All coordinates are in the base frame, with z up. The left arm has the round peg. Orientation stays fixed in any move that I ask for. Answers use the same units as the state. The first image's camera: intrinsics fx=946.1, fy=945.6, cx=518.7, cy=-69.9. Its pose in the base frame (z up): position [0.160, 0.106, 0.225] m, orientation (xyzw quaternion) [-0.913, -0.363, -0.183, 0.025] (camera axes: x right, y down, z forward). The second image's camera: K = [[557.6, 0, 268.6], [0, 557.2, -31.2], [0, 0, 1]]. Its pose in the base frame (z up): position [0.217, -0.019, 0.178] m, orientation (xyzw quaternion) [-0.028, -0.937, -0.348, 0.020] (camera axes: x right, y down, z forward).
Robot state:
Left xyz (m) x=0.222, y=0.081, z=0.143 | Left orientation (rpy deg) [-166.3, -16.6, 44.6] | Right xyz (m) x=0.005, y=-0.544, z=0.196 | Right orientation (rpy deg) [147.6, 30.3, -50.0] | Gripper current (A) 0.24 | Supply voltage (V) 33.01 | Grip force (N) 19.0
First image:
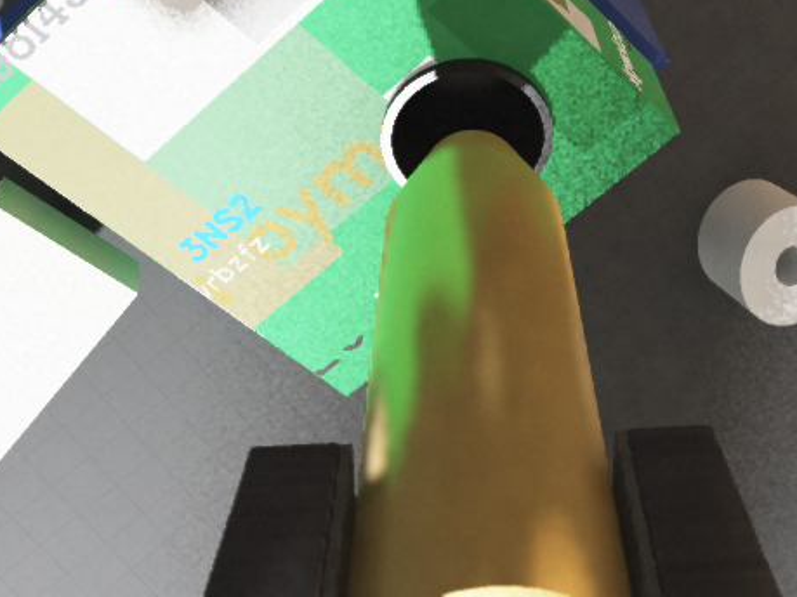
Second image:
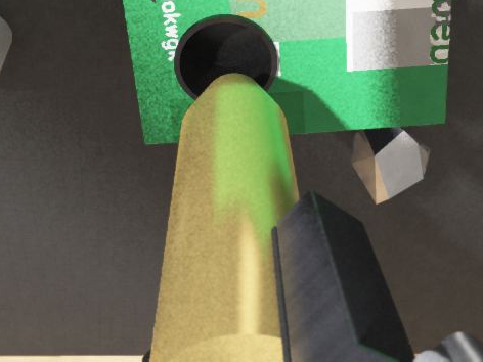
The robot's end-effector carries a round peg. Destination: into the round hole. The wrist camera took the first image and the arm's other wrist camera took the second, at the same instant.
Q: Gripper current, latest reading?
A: 0.24 A

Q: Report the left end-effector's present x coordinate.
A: 0.222 m
